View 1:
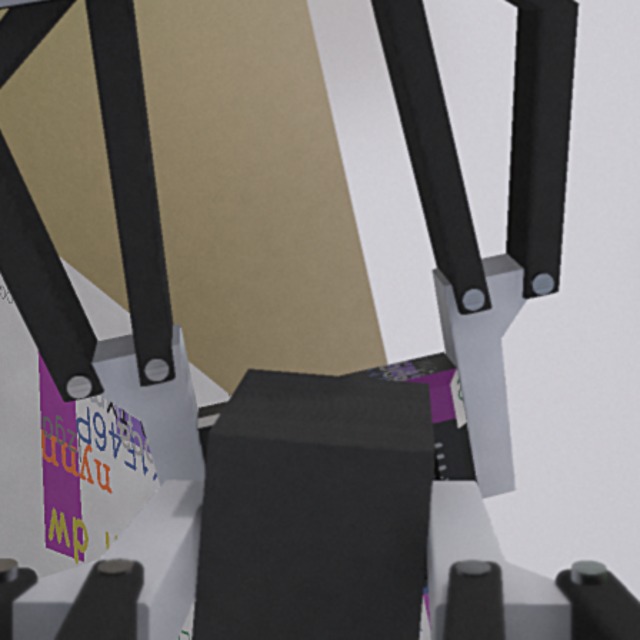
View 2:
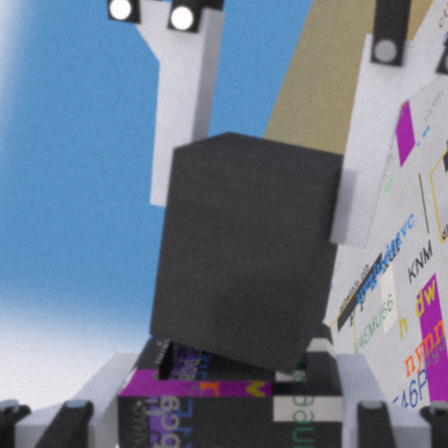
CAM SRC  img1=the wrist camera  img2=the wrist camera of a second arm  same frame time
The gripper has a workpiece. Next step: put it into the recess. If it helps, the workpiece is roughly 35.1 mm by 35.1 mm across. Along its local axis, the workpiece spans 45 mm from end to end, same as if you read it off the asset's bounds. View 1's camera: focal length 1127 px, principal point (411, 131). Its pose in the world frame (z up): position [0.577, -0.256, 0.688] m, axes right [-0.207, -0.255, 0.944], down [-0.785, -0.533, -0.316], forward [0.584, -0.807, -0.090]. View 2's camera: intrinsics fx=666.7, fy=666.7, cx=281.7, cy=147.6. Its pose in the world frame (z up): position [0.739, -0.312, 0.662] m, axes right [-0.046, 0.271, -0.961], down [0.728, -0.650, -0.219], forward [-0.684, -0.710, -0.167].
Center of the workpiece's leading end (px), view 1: (331, 465)
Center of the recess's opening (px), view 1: (352, 506)
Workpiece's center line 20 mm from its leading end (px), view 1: (323, 500)
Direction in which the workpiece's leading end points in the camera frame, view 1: [-0.01, -0.01, 1.00]
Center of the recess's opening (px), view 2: (235, 349)
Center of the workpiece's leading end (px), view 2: (243, 325)
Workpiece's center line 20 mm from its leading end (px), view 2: (255, 251)
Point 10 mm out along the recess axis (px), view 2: (235, 314)
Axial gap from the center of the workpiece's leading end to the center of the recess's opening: 12 mm
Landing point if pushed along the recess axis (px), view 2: (243, 371)
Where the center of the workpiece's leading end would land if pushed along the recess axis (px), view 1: (325, 444)
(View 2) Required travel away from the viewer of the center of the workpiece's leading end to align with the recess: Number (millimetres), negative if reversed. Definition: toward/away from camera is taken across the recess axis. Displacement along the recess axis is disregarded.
14
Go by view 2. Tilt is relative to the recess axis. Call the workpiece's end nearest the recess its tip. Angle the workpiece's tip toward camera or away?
toward
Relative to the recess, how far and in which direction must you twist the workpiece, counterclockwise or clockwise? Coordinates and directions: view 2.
Twist it 15° counterclockwise.
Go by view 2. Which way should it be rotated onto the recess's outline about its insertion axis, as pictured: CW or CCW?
CCW
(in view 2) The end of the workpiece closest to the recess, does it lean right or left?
It leans left.
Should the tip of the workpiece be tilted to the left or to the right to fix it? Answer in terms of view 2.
The tip should be tilted to the right.
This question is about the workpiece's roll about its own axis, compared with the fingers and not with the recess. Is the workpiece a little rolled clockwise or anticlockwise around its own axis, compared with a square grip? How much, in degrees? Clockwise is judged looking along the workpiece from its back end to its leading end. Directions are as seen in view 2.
Clockwise, 4 degrees
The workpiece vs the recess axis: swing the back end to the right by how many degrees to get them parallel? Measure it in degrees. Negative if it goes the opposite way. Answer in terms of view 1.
8
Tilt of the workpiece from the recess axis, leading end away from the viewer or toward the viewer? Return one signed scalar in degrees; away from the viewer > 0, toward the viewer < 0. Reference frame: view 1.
6
